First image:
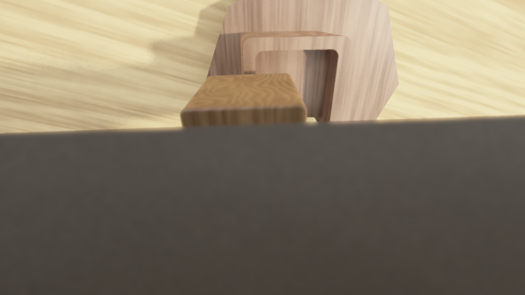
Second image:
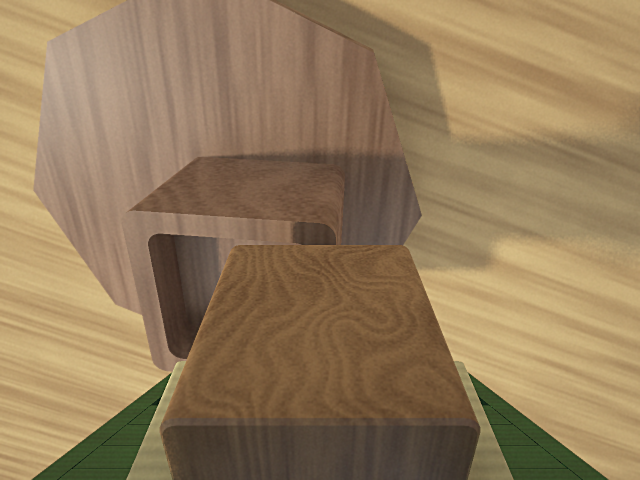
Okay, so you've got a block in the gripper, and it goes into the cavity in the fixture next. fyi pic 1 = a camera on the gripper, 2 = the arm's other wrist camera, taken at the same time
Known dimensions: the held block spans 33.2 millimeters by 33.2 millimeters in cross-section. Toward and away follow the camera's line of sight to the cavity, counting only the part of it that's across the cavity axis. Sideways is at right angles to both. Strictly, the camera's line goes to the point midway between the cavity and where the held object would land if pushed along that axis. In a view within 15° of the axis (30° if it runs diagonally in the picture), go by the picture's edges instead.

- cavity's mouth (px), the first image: (295, 92)
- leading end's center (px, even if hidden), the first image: (251, 114)
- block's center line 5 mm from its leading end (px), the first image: (250, 118)
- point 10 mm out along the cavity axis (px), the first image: (301, 99)
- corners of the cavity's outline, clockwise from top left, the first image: (255, 50), (339, 49), (329, 126), (256, 130)
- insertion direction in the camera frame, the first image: [-0.11, -0.47, 0.87]
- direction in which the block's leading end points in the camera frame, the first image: [-0.01, -0.48, 0.88]
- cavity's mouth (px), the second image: (233, 306)
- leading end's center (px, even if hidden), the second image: (319, 316)
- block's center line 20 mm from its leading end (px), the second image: (319, 395)
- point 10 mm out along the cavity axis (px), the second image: (219, 335)
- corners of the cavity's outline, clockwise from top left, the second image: (145, 232), (311, 244), (309, 370), (169, 357)
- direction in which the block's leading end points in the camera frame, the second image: [0.00, -0.46, 0.89]
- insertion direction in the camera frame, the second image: [0.10, -0.46, 0.88]
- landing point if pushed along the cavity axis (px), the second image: (323, 292)
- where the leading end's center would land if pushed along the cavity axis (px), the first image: (249, 107)
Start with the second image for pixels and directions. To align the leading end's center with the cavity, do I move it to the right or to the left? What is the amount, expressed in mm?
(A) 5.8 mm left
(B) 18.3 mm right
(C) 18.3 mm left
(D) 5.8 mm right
C
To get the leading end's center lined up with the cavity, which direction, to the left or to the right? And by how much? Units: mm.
18.3 mm left
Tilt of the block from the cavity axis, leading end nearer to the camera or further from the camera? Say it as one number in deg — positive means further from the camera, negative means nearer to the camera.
2
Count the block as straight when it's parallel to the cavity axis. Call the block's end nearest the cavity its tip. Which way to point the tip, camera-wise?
Toward the camera.
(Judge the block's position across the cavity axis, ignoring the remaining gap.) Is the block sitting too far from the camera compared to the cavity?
No
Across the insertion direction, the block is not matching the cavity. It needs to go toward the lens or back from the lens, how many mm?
Back from the lens, 11.6 mm.
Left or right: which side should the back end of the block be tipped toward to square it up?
Left
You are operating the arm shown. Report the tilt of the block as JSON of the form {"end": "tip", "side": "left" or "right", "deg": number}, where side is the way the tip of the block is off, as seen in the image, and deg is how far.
{"end": "tip", "side": "left", "deg": 5}
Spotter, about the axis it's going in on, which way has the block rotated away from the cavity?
Counterclockwise
